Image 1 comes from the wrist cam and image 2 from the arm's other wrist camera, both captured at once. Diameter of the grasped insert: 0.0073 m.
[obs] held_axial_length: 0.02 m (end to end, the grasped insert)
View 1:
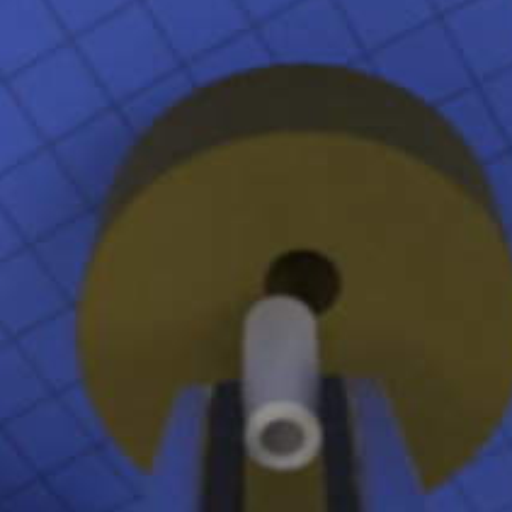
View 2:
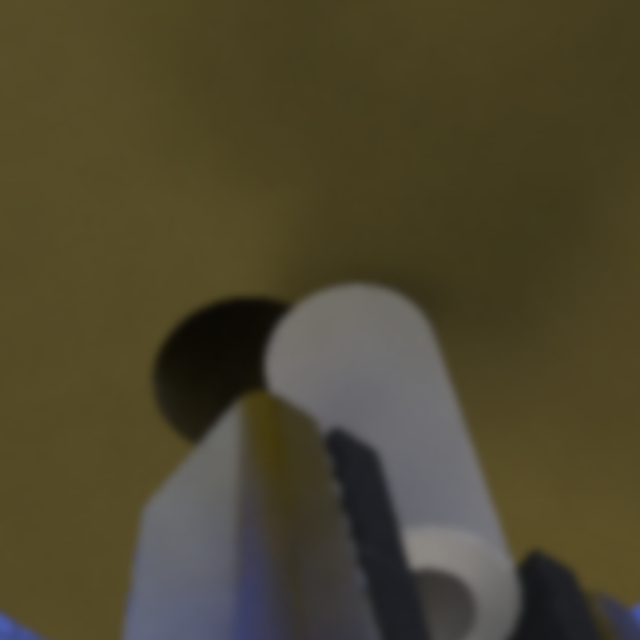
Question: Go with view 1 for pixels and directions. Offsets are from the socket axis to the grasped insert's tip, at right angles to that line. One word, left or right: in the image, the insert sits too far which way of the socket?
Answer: left
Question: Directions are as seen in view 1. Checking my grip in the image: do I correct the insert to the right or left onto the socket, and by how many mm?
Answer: Right, 2 mm
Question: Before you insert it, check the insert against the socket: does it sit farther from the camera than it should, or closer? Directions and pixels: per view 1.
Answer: Farther
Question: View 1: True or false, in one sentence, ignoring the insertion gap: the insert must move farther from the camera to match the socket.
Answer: False, it must not move farther from the camera.
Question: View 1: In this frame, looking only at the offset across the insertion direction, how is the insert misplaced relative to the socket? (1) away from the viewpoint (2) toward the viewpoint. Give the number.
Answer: 1
